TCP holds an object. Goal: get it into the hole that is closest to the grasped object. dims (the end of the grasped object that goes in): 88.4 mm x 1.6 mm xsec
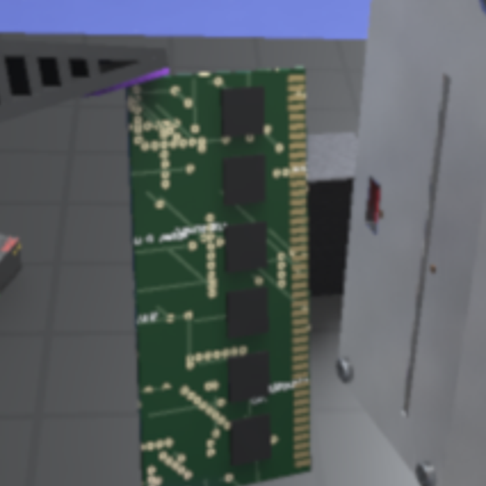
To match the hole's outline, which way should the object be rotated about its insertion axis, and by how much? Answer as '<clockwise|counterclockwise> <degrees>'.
clockwise 19

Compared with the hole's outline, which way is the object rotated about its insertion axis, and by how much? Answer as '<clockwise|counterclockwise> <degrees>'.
counterclockwise 19

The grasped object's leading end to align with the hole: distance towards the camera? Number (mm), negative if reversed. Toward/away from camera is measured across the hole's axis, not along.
0.6

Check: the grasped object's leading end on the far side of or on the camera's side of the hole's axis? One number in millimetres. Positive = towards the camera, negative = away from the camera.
-0.6

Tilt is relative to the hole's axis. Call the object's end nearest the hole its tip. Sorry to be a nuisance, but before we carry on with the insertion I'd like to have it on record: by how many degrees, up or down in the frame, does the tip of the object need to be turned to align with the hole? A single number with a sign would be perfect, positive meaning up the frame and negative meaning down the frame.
+4°

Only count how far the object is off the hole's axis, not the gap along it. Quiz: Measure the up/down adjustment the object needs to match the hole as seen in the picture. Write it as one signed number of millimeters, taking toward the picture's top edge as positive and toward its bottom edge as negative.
-2.0 mm

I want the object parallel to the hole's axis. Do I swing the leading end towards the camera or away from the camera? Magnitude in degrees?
towards, 3°

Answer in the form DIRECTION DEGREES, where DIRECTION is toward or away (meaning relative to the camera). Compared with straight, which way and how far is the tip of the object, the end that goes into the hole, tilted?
away 3
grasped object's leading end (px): x=307, y=275
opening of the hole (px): x=424, y=258
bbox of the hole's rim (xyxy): [402, 80, 449, 412]
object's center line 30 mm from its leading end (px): x=174, y=293
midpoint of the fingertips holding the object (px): x=181, y=289
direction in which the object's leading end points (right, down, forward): [0.88, -0.10, 0.46]
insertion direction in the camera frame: [0.89, -0.17, 0.42]
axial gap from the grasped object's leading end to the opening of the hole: 28.0 mm
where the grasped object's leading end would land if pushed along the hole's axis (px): x=420, y=250
